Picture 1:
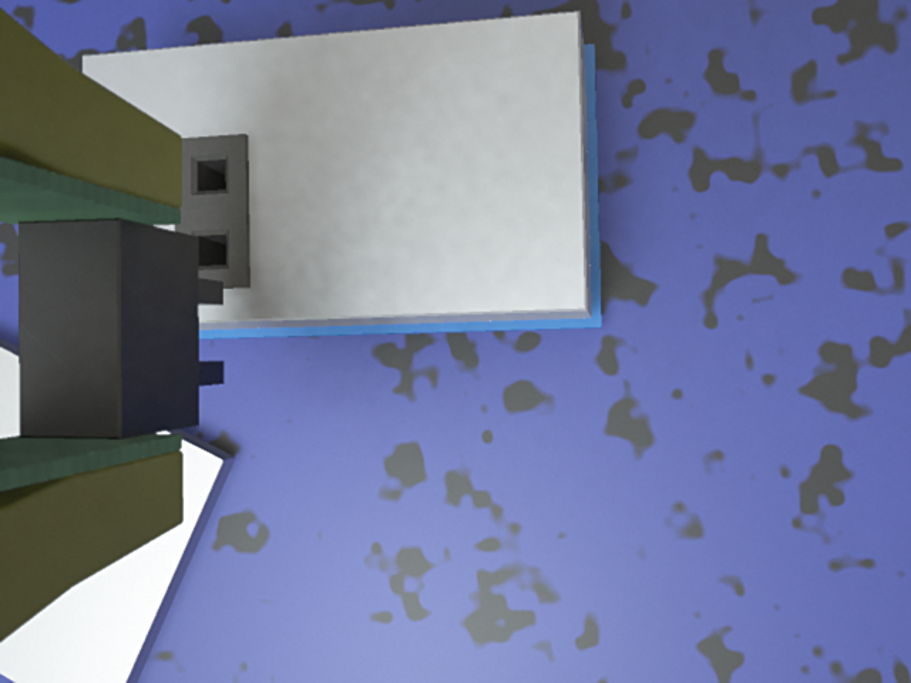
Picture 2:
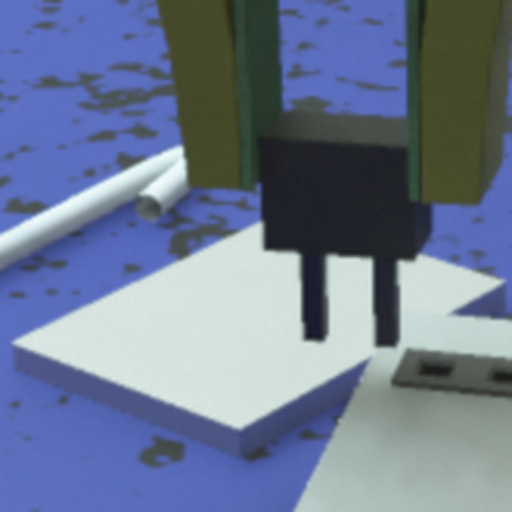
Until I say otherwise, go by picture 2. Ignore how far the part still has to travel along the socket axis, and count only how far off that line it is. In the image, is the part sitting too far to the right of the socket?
No
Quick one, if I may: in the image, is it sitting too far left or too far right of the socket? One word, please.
left
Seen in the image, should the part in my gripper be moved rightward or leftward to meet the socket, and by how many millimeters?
Rightward, 19.5 mm
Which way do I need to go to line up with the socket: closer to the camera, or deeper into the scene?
Closer to the camera.
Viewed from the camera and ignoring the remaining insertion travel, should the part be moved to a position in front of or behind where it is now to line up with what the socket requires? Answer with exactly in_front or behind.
in_front
